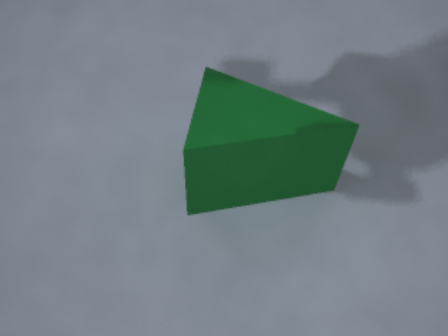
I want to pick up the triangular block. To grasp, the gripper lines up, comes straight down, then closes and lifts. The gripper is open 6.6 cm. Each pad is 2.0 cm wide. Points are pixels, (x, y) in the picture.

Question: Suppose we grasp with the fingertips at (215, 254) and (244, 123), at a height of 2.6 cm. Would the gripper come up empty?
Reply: Yes
